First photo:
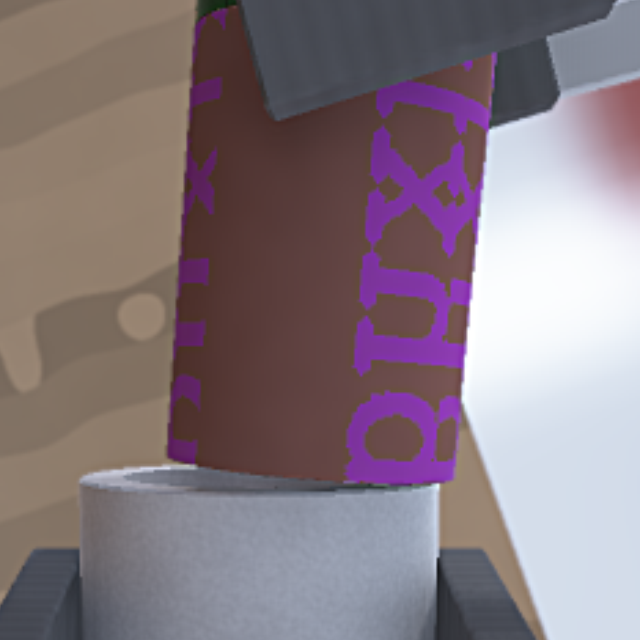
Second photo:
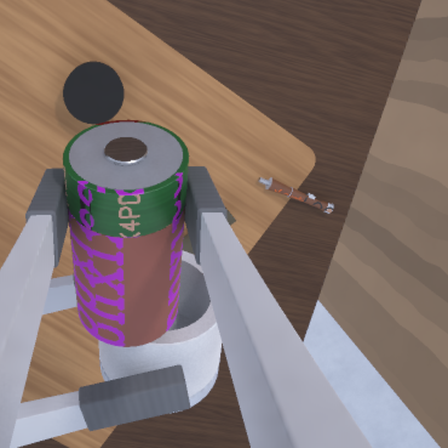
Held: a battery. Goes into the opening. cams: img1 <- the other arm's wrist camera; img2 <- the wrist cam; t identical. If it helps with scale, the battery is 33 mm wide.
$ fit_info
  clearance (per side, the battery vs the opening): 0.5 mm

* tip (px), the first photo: (309, 469)
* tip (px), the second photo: (127, 303)
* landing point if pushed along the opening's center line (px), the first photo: (309, 484)
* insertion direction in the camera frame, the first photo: [0.00, 0.99, 0.13]
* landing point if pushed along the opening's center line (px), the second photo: (127, 307)
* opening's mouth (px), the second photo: (161, 290)
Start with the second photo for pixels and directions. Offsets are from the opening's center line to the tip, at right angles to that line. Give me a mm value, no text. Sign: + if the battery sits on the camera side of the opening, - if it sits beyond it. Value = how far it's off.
7.6
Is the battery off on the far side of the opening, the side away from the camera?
No
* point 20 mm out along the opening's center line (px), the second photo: (162, 246)
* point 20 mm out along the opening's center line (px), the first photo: (259, 313)
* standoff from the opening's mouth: 1.8 mm
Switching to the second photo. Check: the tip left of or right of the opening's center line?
left
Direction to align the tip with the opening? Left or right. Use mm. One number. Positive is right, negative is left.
+11.1
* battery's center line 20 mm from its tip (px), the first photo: (323, 292)
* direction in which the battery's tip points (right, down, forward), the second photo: [0.00, 0.81, 0.59]
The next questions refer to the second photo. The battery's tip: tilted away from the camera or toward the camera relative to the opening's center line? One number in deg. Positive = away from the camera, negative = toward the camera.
+4
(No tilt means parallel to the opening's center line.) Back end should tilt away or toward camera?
away
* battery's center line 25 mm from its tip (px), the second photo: (127, 249)
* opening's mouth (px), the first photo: (259, 476)
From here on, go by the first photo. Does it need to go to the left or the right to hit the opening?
left
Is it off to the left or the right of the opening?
right
